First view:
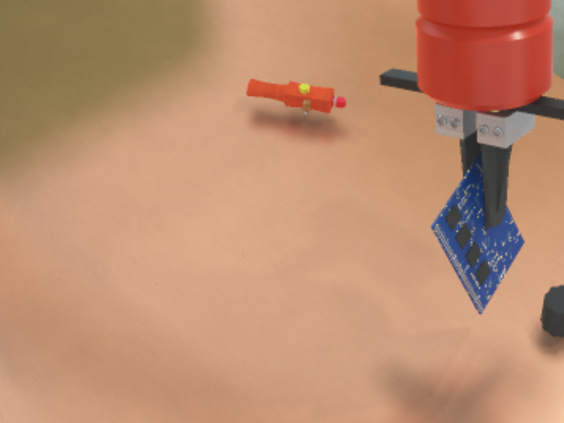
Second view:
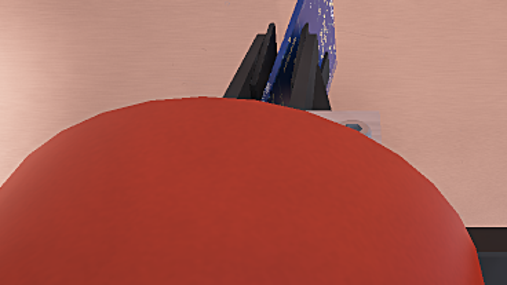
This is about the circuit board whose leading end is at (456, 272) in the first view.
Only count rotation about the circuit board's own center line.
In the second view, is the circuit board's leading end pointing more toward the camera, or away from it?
Away
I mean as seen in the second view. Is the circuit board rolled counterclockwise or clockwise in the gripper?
Clockwise
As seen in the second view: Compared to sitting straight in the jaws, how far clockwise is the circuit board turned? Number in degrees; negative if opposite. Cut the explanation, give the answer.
11
